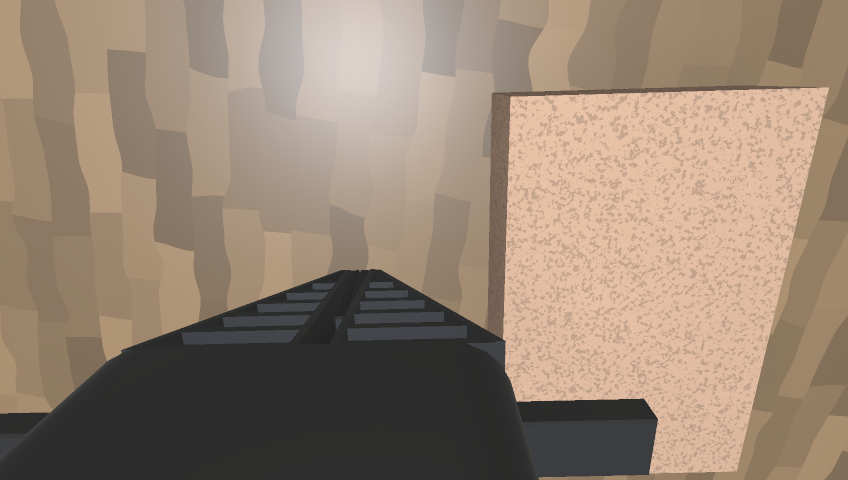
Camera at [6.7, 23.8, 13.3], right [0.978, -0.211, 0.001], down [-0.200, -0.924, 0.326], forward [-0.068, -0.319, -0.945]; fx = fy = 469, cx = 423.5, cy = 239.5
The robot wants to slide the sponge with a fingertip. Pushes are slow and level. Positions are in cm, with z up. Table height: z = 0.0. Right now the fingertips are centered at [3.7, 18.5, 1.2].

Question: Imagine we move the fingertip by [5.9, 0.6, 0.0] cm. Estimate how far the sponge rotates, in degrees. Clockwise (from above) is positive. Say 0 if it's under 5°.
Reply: 9
